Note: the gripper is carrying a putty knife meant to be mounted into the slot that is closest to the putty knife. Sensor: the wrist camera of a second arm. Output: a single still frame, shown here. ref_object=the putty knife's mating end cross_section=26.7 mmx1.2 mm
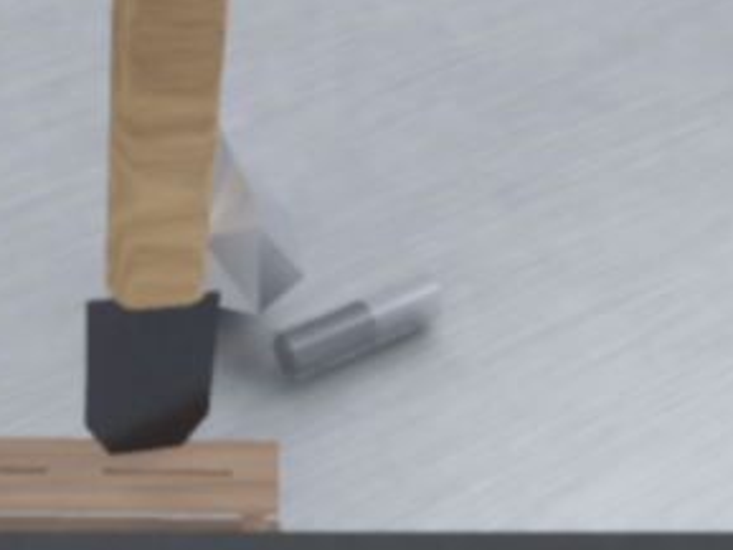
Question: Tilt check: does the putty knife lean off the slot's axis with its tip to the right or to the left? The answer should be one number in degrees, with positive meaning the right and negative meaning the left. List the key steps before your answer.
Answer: Tip at [146, 450]
50 mm back along its center line: [157, 229]
If it were straight, that would be at [129, 222]
The difference has a component of 28.0 px to the right
At about 5.45 px/mm, that's 28.0 / 5.45 = 5.1 mm
Its rear end leans asin(5.1 / 50) = 6° that way, so its tip points to the left
Answer: -6
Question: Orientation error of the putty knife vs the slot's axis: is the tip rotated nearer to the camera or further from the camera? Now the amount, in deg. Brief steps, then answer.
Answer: Tip at [146, 450]
50 mm back along its center line: [157, 229]
If it were straight, that would be at [129, 222]
The difference has a component of 6.7 px nearer to the camera
At about 2.14 px/mm, that's 6.7 / 2.14 = 3.1 mm
Its rear end leans asin(3.1 / 50) = 4° that way, so its tip points further from the camera
Answer: 4° further
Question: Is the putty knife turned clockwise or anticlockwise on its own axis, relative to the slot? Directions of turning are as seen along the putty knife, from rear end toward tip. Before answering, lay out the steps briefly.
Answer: Across its tip, its midline runs from [110, 455] to [180, 446]
Matched to the slot, that would run from [109, 446] to [182, 454]
So it's rolled about 22° anticlockwise
Answer: Anticlockwise
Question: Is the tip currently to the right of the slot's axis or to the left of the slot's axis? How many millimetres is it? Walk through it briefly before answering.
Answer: Tip at [146, 450], slot at [167, 472]
Gap along the axis ≈ 5.6 mm
Pushed straight in, it lands at [147, 472]
Its miss has a component of 19.7 px to the left
Scale that way ≈ 4.67 px/mm
Offset = 19.7 / 4.67 = 4.2 mm
Answer: 4.2 mm left
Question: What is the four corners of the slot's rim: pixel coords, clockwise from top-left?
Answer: [103, 468], [232, 469], [232, 476], [101, 474]
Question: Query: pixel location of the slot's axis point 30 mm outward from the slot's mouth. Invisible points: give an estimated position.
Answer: [159, 346]
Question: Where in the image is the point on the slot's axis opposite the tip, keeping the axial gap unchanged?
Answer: [166, 450]
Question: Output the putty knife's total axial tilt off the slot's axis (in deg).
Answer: 7
